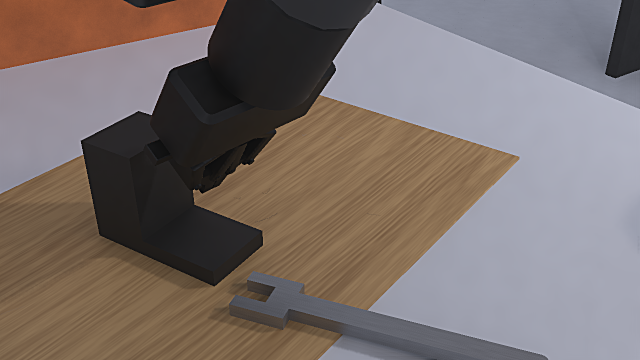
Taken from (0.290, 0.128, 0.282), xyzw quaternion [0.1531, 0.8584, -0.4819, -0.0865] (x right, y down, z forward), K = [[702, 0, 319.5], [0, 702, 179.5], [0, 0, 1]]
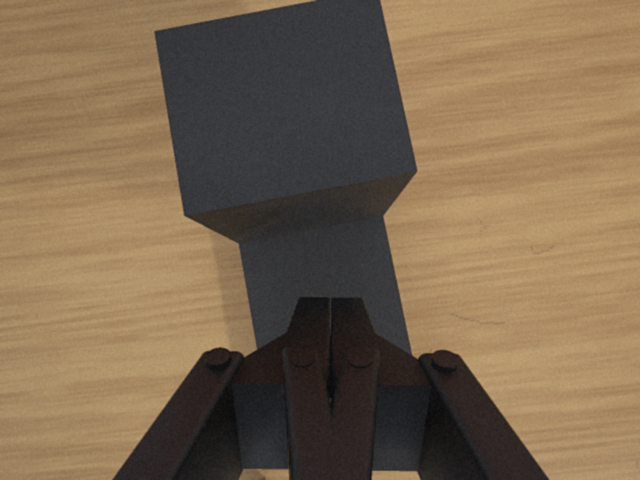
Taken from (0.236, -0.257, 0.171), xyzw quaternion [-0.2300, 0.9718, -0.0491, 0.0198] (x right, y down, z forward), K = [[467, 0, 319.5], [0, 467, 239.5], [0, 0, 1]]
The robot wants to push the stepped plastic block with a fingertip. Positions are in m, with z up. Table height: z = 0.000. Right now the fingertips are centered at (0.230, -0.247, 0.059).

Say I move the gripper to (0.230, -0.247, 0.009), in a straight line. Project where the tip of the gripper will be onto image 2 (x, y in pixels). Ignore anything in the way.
(329, 322)

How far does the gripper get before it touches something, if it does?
About 0.041 m
